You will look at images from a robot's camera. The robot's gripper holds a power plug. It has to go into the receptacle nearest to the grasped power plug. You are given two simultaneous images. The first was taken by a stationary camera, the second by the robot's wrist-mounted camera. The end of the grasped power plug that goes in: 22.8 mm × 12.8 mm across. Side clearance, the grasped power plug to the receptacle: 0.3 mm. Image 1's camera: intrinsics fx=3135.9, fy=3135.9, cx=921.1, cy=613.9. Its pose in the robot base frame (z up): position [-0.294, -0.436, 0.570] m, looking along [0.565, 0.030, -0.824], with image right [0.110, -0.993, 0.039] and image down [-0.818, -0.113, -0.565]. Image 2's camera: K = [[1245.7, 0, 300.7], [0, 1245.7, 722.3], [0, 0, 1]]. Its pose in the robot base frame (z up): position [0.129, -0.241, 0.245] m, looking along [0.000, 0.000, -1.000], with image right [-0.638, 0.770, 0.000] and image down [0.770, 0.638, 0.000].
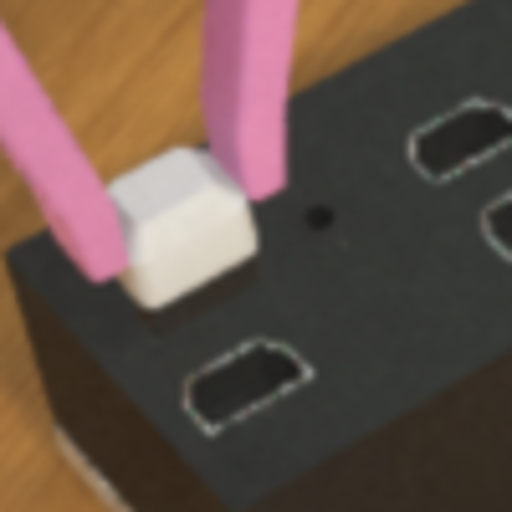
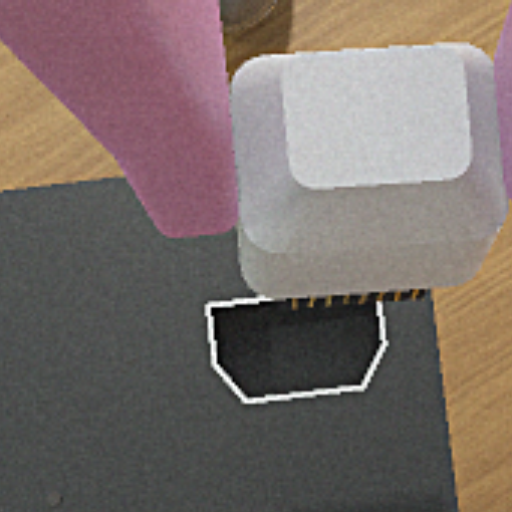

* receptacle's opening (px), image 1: (241,382)
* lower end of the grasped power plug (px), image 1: (193,290)
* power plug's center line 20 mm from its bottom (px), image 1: (172,223)
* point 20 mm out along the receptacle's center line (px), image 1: (227,318)
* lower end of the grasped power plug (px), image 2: (348,249)
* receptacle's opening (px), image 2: (298,344)
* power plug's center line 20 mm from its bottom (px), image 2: (365,171)
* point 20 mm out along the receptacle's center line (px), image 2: (298,296)
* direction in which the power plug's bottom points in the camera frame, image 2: [-0.05, 0.00, 1.00]
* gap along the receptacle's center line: 33 mm
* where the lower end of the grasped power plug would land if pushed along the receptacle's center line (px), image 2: (339,338)
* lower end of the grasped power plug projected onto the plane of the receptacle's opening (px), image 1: (218,396)
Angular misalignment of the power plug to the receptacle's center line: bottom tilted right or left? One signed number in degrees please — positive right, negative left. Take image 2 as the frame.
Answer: -3
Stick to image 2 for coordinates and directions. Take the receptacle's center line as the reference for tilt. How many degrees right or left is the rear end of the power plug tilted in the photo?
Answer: 3° right.
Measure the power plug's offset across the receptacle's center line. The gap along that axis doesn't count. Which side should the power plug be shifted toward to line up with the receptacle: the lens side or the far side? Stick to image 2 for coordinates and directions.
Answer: the lens side
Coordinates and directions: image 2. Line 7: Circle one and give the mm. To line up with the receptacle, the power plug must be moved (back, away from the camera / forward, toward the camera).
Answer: Forward, toward the camera, 1 mm
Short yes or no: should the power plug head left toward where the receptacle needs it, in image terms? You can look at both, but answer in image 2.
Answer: Yes
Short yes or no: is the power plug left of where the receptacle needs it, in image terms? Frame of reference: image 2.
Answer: No
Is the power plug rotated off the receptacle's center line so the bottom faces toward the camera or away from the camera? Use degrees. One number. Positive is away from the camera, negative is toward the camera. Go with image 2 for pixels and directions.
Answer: 0
